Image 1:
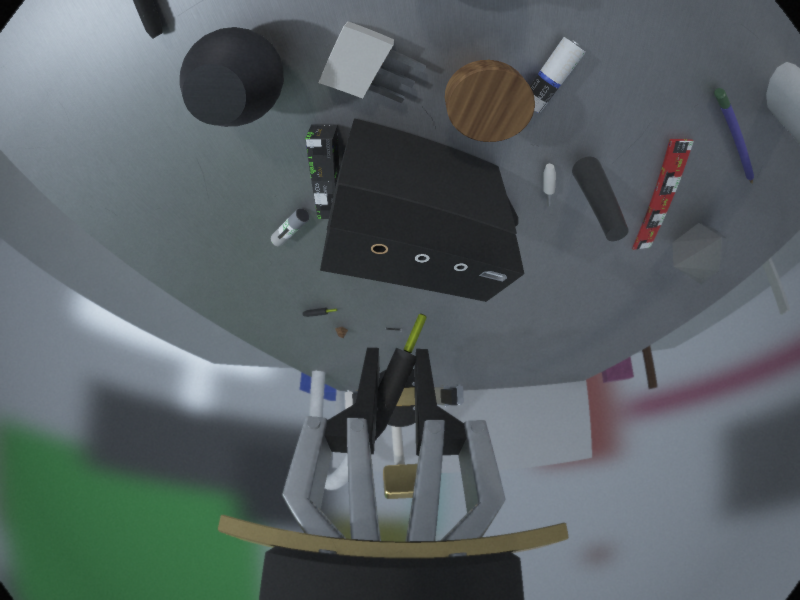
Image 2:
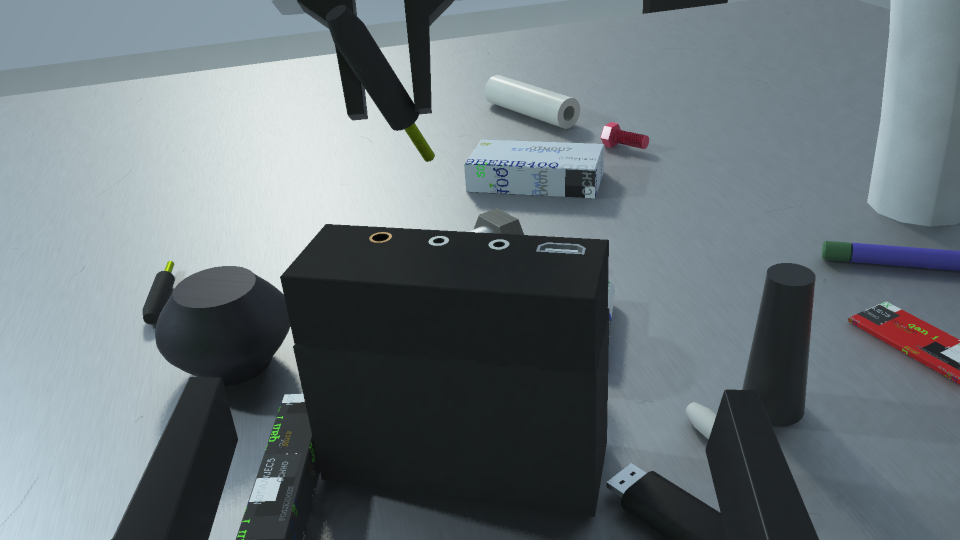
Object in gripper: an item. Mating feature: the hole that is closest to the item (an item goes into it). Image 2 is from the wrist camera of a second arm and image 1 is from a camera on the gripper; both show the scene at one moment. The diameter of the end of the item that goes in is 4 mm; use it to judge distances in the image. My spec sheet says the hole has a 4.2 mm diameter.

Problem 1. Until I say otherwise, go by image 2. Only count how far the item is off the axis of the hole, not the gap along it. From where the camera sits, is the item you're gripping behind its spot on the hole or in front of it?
Behind
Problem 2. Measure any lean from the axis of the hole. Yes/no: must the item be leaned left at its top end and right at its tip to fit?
no
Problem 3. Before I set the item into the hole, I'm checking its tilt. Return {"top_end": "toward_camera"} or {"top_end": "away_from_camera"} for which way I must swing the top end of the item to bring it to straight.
{"top_end": "away_from_camera"}
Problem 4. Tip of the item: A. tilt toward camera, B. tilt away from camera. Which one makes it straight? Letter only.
A
